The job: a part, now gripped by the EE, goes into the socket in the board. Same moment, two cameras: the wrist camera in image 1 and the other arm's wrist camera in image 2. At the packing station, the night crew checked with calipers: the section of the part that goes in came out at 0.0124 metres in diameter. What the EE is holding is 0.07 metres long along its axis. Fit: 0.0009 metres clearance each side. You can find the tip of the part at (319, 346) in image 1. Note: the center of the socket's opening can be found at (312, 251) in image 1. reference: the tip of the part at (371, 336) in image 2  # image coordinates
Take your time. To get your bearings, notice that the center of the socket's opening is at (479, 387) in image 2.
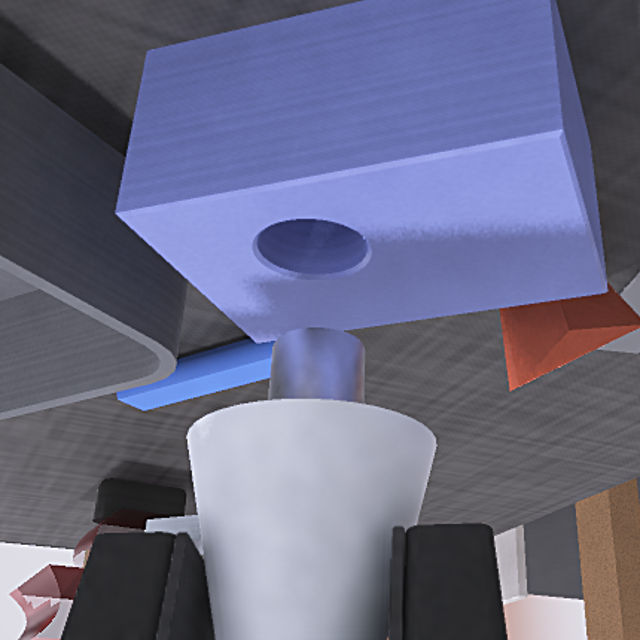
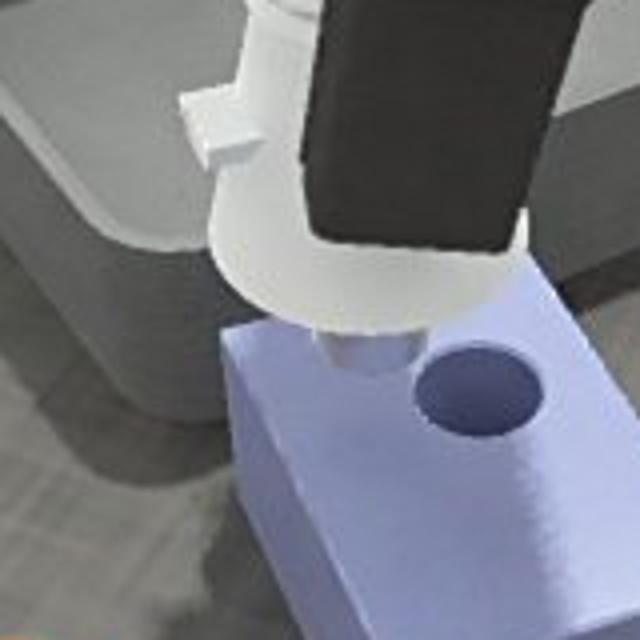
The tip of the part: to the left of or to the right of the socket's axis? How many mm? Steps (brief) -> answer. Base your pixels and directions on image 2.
Tip at (371, 336), socket at (479, 387)
Gap along the axis ≈ 8.0 mm
Pushed straight in, it lands at (372, 394)
Its miss has a component of 106.4 px left
Scale that way ≈ 9.23 px/mm
Offset = 106.4 / 9.23 = 11.5 mm
=> 11.5 mm left
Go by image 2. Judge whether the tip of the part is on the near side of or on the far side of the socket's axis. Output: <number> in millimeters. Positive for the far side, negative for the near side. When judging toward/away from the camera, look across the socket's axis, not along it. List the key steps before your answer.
Image 2: tip at (371, 336), socket at (479, 387)
Image 1: tip at (319, 346), socket at (312, 251)
Let g be the gap along the axis, d the offset away from image 2's camera, and s the offset to the right in image 2
s ≈ -11.5 mm
In image 2 it looks 4.7 mm out along the axis: 0.74 g + 0.68 d + 0.03 s = 4.7
In image 1 it looks 1.8 mm across the axis (right is positive): -1.0 d - 0.04 s = 1.8
Solving: g = 8.0 mm, d = -1.3 mm
=> -1.3
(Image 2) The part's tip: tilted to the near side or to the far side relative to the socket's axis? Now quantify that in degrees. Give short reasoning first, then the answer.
If it were straight, the part would be seen about 49° from end-on
It's seen about 49° from end-on
Its rear end leans 49 - 49 = 0°
=> 0°
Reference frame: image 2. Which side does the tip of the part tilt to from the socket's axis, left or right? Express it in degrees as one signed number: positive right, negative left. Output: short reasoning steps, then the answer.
Tip at (371, 336)
10 mm back along its center line: (369, 257)
If it were straight, that would be at (369, 257)
The difference has a component of 0.0 px right
At about 10.07 px/mm, that's 0.0 / 10.07 = 0.0 mm
Its rear end leans asin(0.0 / 10) = 0° that way
=> 0
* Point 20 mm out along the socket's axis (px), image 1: (302, 397)
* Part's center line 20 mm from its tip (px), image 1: (310, 494)
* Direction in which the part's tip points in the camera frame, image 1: [-0.02, -0.86, 0.50]
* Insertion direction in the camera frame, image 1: [-0.02, -0.86, 0.50]
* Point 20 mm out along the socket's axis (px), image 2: (486, 234)
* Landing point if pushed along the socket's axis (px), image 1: (322, 294)
